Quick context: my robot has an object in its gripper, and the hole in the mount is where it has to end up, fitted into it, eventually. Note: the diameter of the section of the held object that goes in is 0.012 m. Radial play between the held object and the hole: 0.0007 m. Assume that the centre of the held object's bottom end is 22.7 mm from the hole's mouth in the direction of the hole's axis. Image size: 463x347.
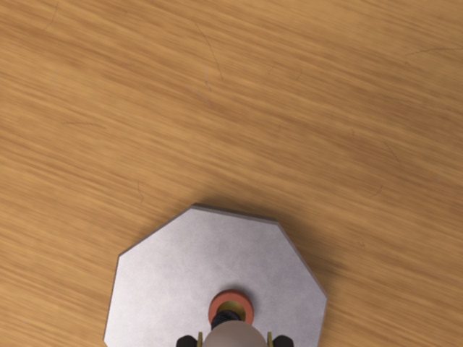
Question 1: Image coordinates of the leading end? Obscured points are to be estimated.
(226, 325)

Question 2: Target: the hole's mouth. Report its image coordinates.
(230, 315)

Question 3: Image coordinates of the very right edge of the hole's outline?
(245, 317)

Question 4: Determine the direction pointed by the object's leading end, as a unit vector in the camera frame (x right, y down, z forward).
[-0.13, 0.08, 0.99]

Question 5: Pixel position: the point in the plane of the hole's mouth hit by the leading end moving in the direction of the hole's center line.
(229, 299)

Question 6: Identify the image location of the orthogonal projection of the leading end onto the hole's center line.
(228, 344)

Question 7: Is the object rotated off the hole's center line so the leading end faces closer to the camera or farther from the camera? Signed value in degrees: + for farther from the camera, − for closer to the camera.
7

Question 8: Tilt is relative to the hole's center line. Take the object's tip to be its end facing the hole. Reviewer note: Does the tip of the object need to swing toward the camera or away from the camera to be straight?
The tip needs to swing 7° toward the camera.

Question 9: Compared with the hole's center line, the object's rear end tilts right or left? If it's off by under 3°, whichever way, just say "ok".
Right

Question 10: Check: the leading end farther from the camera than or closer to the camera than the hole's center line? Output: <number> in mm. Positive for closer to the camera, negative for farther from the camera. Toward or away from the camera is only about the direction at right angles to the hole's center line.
6.9

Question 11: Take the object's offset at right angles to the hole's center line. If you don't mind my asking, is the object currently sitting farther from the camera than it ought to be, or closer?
closer

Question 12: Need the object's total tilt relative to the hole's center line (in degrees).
11°

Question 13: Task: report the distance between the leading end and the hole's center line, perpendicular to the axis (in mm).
7.1 mm
